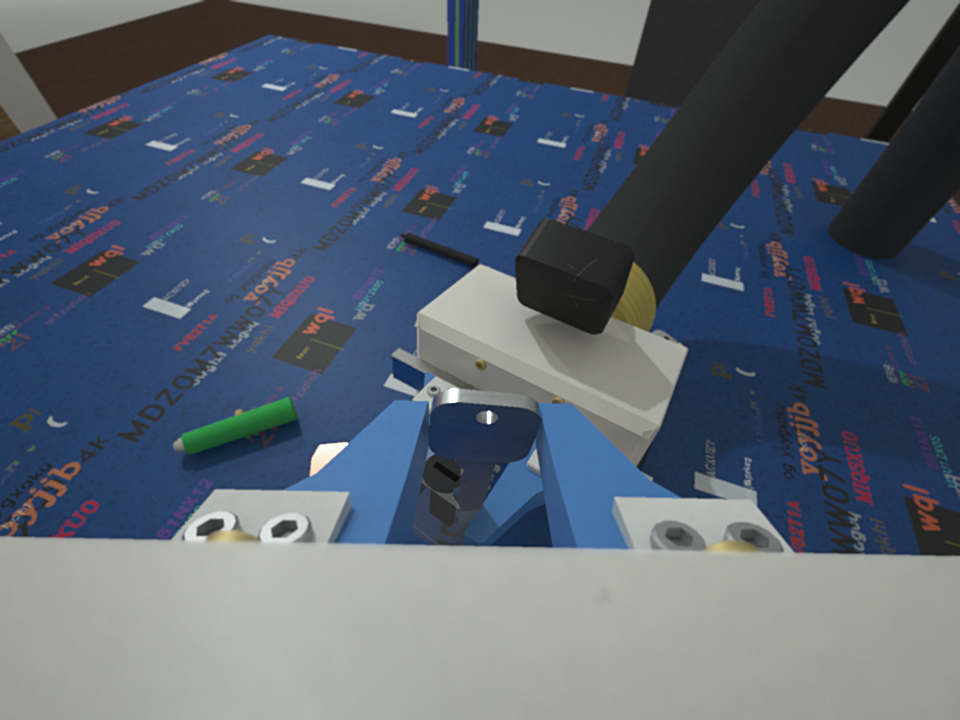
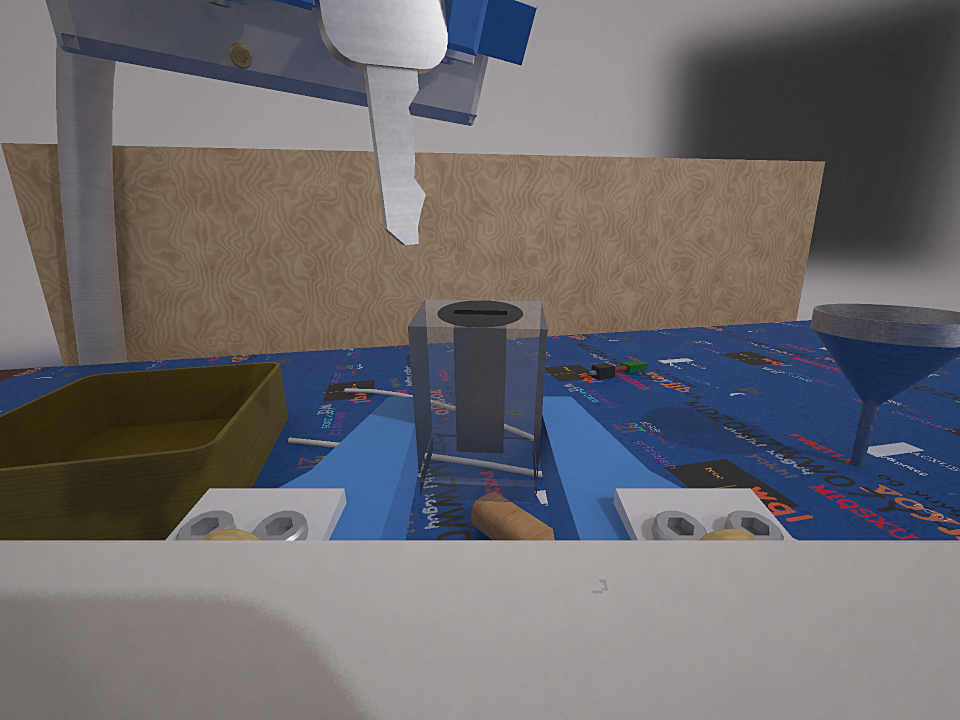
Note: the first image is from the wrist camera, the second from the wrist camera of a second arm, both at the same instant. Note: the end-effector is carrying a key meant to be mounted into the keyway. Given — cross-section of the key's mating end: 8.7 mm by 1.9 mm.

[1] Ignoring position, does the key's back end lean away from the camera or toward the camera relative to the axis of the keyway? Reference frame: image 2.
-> away
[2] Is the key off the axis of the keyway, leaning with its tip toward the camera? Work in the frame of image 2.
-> yes
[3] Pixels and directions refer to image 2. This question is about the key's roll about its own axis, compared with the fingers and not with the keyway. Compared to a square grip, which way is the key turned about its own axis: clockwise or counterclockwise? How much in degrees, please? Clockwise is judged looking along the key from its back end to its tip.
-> 0 degrees
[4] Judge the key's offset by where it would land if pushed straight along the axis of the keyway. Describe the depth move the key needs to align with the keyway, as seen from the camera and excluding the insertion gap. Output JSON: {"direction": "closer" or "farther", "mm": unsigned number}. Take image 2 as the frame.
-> {"direction": "closer", "mm": 12.8}
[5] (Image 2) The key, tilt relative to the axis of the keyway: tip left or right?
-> right
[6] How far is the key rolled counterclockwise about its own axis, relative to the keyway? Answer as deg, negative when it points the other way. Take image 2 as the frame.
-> 34
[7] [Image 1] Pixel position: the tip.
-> x=464, y=507
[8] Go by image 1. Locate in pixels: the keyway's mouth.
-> x=446, y=471
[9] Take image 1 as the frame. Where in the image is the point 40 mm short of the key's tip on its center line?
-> x=483, y=425
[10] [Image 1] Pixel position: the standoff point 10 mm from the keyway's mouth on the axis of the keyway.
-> x=448, y=452
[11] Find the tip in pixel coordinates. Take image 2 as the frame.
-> x=410, y=244
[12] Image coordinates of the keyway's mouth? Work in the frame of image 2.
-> x=480, y=312
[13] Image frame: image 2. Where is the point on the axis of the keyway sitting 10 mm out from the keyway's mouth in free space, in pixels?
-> x=480, y=253
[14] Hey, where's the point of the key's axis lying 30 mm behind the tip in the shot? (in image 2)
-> x=389, y=56
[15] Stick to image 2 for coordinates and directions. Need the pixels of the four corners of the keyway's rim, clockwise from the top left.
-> x=454, y=310, x=506, y=311, x=506, y=315, x=452, y=314
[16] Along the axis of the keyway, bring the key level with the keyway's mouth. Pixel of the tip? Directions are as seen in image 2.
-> x=413, y=294
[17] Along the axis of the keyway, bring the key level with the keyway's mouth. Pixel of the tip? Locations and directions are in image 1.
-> x=461, y=525
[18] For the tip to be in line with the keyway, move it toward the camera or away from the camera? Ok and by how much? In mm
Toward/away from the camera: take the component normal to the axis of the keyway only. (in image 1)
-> away, 16.3 mm
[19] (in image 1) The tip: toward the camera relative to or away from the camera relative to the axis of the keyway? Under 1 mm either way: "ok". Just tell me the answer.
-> toward
